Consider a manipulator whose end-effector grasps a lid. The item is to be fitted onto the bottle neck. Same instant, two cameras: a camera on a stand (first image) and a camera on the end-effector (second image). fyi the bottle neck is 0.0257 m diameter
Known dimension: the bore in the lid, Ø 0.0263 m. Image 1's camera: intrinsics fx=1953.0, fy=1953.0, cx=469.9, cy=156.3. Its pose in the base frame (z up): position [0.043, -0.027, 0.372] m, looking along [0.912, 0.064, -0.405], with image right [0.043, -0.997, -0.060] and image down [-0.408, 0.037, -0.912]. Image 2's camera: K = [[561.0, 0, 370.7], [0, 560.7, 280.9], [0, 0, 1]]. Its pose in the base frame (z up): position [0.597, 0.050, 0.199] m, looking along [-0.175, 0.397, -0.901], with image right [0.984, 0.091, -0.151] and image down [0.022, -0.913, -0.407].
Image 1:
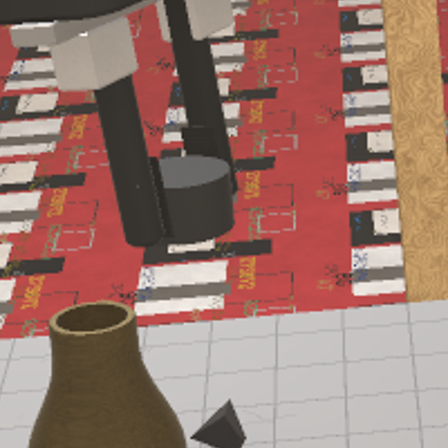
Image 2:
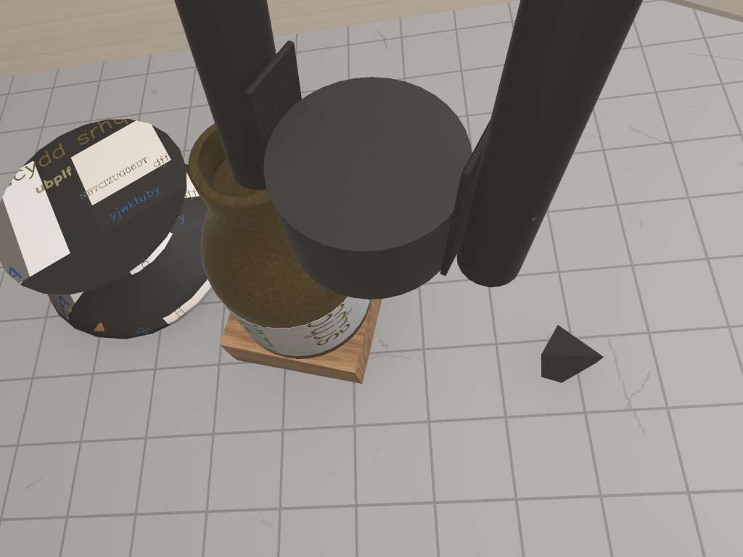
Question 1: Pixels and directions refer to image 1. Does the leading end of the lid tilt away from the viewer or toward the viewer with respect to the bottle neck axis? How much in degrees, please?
Toward, 0.2 degrees
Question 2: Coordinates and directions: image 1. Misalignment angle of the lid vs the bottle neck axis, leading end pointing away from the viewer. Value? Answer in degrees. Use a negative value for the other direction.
-0.2
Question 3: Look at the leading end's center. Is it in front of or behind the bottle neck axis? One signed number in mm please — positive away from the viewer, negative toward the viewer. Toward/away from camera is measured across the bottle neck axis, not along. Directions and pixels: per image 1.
26
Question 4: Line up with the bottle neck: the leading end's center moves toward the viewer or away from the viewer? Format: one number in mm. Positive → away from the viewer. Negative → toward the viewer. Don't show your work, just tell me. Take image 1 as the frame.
-26
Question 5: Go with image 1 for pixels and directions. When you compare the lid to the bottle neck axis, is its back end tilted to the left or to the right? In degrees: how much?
Left, 0.3 degrees
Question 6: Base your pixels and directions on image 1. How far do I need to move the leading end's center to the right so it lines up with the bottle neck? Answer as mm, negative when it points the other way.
-30
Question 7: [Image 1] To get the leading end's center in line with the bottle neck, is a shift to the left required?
Yes
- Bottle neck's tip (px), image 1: [92, 317]
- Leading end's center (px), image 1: [184, 228]
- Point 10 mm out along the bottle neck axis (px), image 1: [88, 286]
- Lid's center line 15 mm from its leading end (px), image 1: [179, 182]
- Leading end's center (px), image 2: [373, 219]
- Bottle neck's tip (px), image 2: [243, 156]
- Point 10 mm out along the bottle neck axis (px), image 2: [231, 128]
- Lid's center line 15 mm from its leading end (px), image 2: [368, 170]
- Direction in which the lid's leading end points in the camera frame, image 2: [0.05, 0.40, 0.92]
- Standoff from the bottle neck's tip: 16 mm
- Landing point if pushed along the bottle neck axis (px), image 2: [377, 257]
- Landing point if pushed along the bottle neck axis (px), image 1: [188, 275]
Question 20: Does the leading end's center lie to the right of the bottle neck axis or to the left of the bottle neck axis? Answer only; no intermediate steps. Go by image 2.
Right
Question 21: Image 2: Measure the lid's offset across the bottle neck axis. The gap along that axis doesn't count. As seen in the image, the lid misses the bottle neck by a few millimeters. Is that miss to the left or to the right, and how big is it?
To the right, 21 mm
